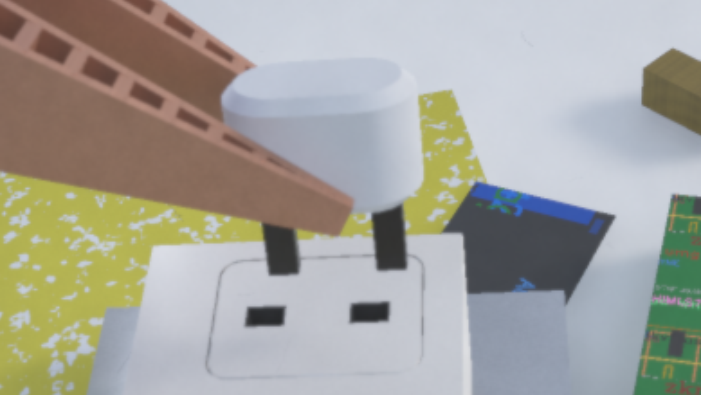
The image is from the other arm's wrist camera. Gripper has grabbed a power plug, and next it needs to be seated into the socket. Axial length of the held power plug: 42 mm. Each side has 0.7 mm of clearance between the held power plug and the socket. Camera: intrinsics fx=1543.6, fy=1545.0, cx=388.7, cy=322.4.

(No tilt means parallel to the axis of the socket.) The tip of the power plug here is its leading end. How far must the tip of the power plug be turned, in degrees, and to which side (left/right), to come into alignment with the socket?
2 degrees, right
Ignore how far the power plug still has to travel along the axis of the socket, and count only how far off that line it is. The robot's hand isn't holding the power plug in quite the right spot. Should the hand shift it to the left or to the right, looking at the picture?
It should shift it to the left.
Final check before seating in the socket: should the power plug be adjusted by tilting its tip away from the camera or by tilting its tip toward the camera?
It should be adjusted by tilting its tip 14° away from the camera.
